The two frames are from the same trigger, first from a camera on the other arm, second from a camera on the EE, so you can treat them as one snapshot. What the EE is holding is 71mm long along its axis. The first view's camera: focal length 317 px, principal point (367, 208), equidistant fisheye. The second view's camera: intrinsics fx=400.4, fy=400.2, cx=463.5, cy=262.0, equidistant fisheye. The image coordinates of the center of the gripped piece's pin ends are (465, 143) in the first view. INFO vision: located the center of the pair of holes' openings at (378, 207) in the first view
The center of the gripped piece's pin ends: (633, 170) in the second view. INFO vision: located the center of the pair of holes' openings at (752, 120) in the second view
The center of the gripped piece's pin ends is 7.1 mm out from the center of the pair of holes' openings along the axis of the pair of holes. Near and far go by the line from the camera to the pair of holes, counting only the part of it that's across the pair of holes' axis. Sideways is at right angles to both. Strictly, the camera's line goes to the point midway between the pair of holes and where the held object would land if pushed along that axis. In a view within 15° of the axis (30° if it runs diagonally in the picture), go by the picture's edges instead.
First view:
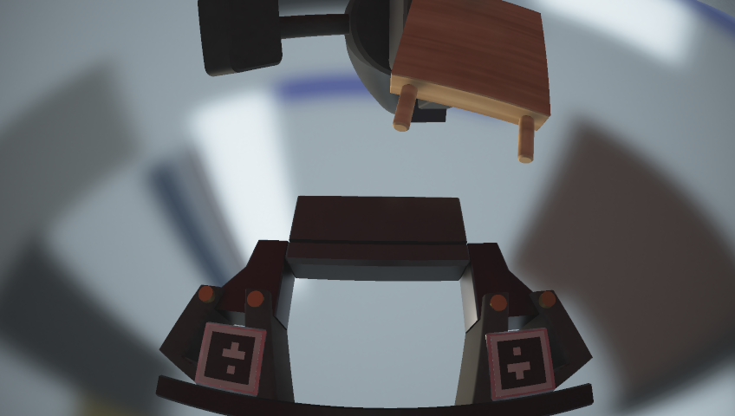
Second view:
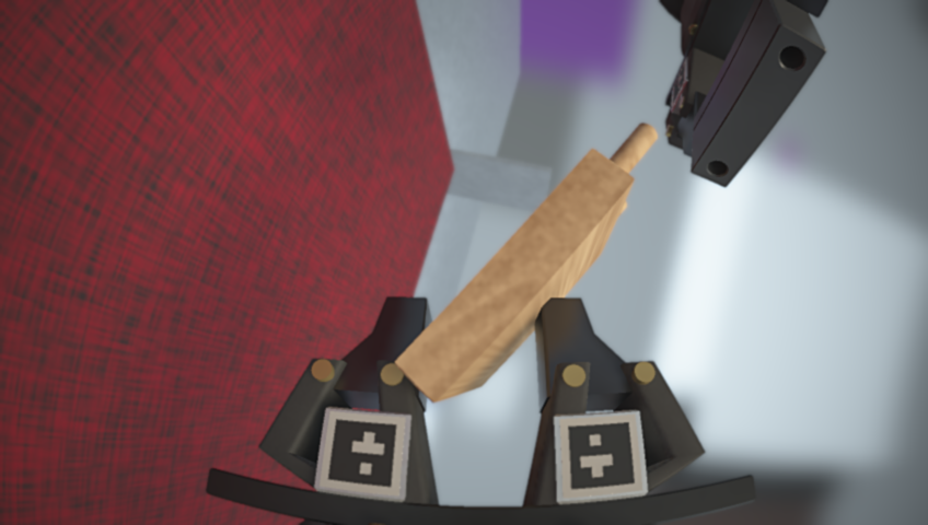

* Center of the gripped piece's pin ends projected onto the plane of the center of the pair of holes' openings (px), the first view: (469, 160)

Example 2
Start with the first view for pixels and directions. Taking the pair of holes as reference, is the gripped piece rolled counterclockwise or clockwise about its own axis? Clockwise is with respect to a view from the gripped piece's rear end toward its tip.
Counterclockwise

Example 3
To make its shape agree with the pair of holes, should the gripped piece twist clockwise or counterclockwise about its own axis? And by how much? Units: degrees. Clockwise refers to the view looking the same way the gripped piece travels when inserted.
Clockwise, 2.7°
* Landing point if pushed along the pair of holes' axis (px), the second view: (637, 152)
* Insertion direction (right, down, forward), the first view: [-0.03, 0.79, -0.61]
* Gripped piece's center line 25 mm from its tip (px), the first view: (472, 80)

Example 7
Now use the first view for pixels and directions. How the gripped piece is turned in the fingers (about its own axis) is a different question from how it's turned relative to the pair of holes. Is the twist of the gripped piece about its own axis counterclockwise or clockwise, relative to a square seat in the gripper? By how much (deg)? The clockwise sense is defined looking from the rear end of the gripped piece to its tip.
Counterclockwise, 11.9°

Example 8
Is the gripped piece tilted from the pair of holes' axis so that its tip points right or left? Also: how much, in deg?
Left, 16.6°
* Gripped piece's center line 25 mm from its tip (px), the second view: (576, 238)

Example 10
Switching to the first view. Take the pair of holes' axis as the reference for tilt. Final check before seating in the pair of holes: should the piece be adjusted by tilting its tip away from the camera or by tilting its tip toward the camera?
It should be adjusted by tilting its tip 19.6° toward the camera.

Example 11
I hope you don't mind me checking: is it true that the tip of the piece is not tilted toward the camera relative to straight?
Yes
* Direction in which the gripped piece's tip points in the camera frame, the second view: [0.68, -0.73, 0.05]
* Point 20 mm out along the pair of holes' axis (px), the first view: (378, 164)
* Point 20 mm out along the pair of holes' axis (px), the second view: (756, 183)

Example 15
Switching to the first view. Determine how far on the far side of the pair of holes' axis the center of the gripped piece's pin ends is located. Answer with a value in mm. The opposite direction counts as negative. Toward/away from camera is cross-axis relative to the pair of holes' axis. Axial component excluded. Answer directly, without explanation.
-17

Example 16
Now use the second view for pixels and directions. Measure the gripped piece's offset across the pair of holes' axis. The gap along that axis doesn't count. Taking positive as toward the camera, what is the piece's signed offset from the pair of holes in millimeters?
-16 mm

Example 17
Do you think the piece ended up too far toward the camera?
No
